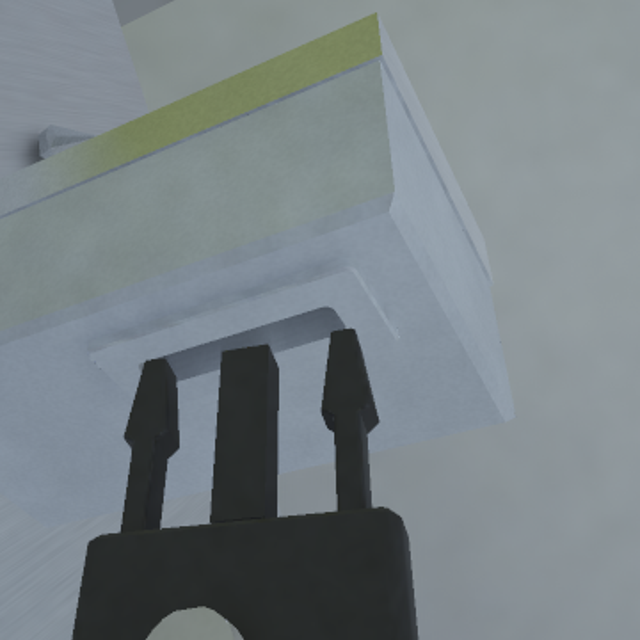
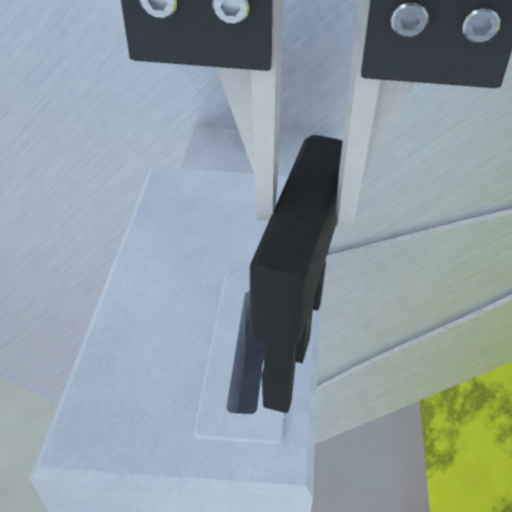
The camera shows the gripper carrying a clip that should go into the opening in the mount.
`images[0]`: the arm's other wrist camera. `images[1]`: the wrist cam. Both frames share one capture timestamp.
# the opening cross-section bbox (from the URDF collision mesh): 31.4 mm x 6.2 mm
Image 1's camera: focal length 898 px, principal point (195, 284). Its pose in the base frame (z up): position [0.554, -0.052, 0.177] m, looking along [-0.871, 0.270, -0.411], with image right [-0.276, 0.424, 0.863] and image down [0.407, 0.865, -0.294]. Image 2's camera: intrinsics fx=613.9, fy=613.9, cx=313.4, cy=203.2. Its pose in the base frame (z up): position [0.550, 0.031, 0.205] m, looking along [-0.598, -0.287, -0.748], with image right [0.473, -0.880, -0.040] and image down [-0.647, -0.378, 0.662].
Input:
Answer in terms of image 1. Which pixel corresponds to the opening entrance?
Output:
(238, 348)

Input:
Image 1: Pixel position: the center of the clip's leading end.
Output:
(250, 356)

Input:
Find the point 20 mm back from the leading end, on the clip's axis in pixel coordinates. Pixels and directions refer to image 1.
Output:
(244, 499)

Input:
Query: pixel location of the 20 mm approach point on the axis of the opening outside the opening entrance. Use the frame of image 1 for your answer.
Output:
(231, 470)

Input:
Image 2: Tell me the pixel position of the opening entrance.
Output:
(250, 347)

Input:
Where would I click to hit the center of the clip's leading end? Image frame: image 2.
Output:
(294, 349)

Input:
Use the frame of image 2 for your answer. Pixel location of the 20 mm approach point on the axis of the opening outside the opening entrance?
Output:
(249, 286)

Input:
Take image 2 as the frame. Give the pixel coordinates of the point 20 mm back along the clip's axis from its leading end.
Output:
(299, 282)

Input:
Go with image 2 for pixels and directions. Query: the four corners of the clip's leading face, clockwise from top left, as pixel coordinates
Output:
(299, 295), (321, 300), (288, 413), (261, 407)

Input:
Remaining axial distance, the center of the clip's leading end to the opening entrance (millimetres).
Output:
11 mm

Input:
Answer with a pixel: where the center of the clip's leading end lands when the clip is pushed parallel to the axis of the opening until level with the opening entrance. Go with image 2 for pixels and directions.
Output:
(292, 380)

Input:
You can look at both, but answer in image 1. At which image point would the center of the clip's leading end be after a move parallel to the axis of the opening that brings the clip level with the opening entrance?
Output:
(253, 292)

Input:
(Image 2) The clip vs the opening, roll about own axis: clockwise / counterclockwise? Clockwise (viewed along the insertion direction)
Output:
clockwise

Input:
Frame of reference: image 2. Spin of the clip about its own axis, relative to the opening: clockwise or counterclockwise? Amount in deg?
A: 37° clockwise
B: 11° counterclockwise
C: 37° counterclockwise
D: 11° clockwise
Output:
D

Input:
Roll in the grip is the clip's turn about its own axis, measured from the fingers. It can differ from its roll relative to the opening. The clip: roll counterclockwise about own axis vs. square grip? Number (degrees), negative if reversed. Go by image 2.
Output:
-11

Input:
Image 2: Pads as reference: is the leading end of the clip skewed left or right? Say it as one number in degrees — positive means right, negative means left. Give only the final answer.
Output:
0

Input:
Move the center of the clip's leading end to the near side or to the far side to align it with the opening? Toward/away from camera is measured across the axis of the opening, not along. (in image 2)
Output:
far side

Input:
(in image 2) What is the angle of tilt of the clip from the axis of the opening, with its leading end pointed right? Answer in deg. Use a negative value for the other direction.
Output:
0

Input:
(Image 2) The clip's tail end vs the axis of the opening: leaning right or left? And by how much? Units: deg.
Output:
0°
